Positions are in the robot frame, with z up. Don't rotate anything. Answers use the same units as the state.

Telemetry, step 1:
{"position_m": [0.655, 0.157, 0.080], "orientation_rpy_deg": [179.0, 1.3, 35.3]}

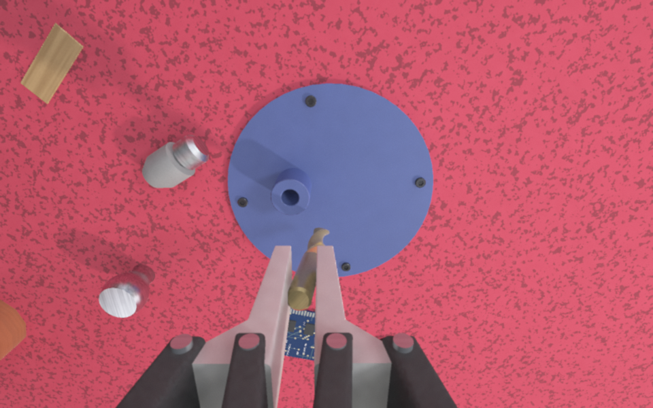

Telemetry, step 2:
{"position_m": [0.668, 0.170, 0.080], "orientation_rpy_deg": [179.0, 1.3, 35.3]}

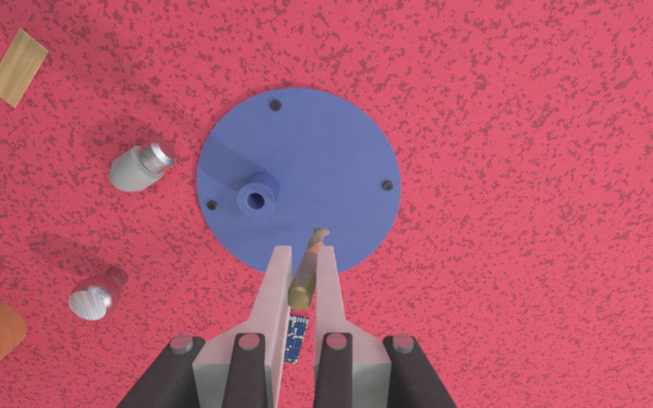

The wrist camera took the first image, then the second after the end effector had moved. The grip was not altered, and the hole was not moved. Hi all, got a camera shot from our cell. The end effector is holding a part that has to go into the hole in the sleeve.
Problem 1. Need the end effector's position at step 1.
[0.655, 0.157, 0.080]
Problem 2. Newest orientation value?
[179.0, 1.3, 35.3]
